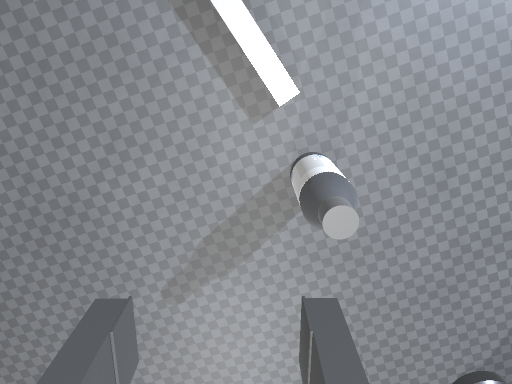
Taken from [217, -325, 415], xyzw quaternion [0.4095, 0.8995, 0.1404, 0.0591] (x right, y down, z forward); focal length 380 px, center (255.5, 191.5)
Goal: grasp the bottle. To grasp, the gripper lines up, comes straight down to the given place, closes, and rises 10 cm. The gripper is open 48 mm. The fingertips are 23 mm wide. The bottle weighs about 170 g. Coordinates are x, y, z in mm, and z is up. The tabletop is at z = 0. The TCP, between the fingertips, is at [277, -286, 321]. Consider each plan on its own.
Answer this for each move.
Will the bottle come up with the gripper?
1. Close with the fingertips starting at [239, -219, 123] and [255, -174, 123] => Yes
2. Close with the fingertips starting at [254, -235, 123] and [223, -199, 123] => No
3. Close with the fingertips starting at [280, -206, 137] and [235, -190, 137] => Yes
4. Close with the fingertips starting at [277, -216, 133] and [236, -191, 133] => Yes
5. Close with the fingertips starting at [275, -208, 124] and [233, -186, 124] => Yes
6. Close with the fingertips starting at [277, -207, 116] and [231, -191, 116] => Yes
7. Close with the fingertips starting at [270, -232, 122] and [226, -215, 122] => No
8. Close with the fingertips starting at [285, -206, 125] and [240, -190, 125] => Yes
